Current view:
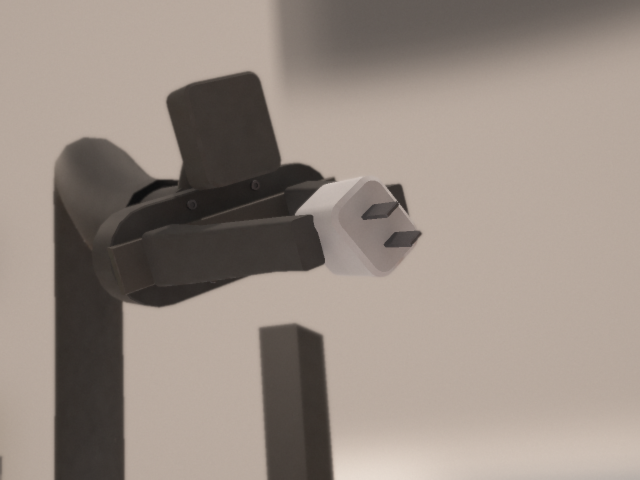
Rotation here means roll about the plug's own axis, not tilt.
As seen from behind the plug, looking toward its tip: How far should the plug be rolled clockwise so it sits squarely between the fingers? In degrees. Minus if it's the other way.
-25.2
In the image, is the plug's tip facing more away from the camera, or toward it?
toward
